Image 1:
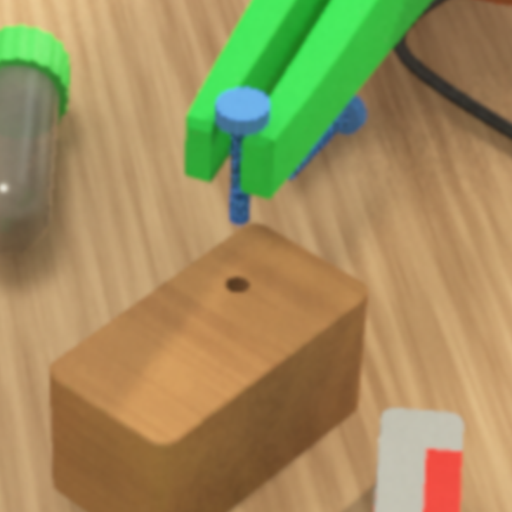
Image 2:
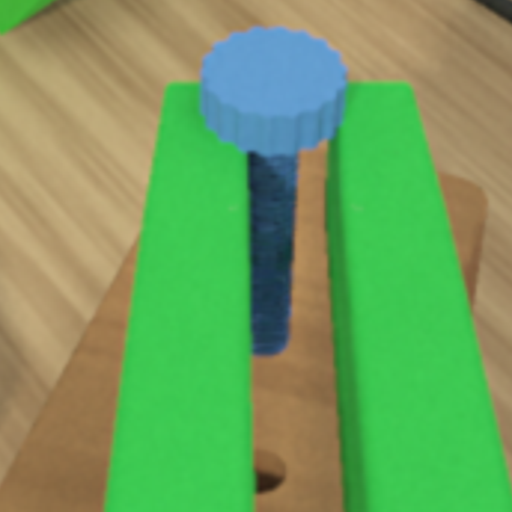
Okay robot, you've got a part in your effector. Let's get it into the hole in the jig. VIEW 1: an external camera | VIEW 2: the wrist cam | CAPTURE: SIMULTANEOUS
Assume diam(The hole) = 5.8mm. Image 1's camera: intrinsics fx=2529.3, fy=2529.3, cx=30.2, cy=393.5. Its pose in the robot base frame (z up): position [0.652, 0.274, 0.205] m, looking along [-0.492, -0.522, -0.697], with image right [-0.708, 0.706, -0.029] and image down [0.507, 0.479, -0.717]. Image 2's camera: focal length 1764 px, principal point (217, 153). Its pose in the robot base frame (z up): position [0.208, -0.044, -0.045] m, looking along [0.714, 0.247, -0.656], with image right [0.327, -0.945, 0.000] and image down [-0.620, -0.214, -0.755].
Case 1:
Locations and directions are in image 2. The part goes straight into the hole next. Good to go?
Yes. It's lined up and straight, so guide it straight in.
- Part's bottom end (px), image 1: (239, 218)
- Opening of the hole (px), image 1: (237, 284)
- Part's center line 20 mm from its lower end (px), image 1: (241, 149)
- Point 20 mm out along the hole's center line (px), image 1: (239, 218)
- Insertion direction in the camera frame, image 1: [0.03, 0.72, 0.70]
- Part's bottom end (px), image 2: (263, 339)
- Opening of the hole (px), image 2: (258, 471)
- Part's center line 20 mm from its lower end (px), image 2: (269, 182)
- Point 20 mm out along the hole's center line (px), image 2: (261, 336)
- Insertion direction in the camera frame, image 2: [0.00, 0.76, 0.66]
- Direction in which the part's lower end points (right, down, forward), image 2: [-0.01, 0.75, 0.66]
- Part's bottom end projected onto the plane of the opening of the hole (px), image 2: (260, 472)
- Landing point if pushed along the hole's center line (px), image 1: (237, 284)
